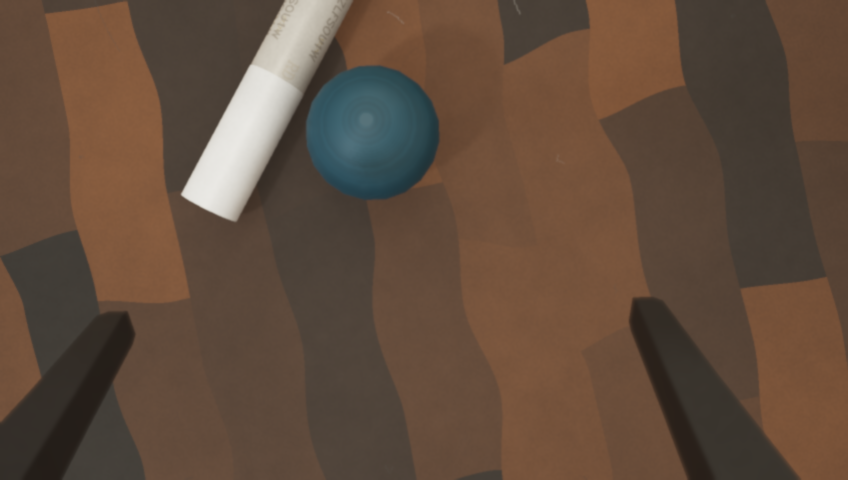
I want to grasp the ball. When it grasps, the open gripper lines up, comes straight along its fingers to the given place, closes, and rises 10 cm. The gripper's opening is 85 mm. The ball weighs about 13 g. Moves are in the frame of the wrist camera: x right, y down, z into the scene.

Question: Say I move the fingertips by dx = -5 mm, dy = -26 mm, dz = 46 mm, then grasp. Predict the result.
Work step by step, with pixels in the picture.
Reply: Open fingertips: (193, 189) and (550, 178)
Their height above the table: 33 mm
Way in: clear.
Between the pads: nothing. They close 4 mm short of it.
Answer: The fingers miss it, and close on air.
